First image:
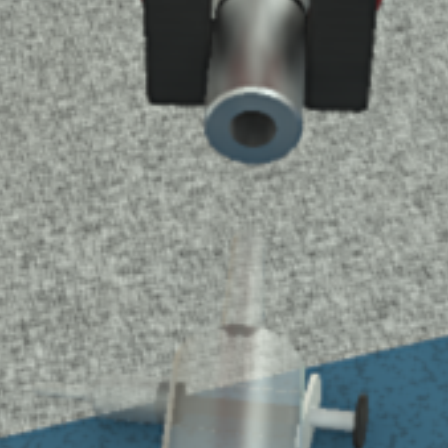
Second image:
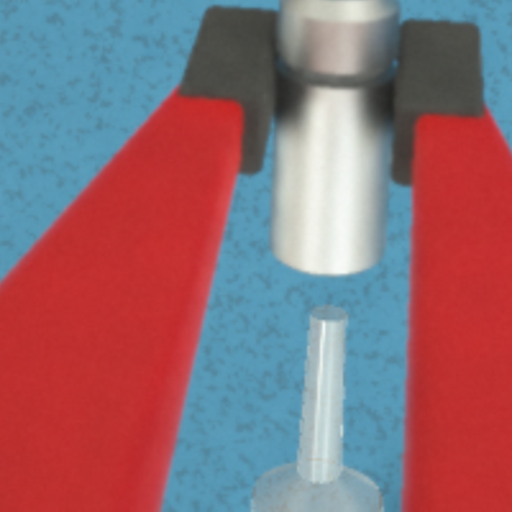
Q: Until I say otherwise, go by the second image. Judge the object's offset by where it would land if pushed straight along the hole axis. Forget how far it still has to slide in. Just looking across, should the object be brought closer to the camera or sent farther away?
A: closer
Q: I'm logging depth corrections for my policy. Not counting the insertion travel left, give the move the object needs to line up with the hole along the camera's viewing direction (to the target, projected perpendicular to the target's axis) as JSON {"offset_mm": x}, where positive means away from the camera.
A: {"offset_mm": -7.2}
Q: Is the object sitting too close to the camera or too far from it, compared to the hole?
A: Too far
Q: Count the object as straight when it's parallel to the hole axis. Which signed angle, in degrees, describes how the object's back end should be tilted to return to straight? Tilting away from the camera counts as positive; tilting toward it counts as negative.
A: +3.3°
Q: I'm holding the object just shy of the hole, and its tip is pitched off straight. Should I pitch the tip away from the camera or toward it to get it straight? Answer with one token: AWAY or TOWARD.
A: TOWARD
